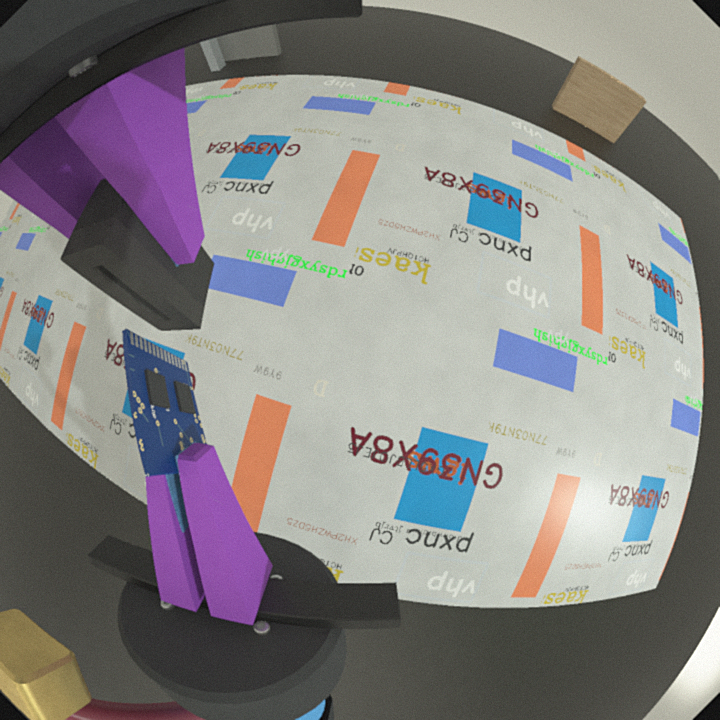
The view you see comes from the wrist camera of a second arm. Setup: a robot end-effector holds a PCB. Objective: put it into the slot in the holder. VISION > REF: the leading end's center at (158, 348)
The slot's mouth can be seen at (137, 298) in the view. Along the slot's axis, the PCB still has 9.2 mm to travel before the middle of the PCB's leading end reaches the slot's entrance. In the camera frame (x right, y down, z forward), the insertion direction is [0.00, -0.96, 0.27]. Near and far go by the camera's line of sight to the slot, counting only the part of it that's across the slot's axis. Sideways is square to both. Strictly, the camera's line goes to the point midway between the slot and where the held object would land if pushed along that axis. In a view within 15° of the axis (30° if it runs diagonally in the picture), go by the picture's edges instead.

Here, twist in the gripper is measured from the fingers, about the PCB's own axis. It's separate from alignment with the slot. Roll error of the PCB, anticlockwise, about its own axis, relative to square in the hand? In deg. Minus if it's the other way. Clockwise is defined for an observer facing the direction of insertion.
0
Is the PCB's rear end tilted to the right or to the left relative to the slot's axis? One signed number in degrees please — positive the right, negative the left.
16
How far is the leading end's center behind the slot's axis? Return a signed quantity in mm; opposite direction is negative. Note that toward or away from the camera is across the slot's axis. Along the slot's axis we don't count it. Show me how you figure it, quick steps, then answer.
Leading end at (158, 348), slot at (137, 298)
Gap along the axis ≈ 9.2 mm
Pushed straight in, it lands at (164, 318)
Its miss has a component of 12.9 px away from the viewer
Scale that way ≈ 1.26 px/mm
Offset = 12.9 / 1.26 = 10.2 mm
So: 10.2
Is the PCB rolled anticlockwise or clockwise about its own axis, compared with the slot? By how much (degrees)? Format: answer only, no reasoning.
0°
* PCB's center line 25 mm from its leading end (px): (174, 432)
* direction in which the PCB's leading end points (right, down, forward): [-0.37, -0.90, 0.24]
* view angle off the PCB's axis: 63°
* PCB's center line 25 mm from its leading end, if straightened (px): (148, 435)
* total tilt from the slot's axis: 21°
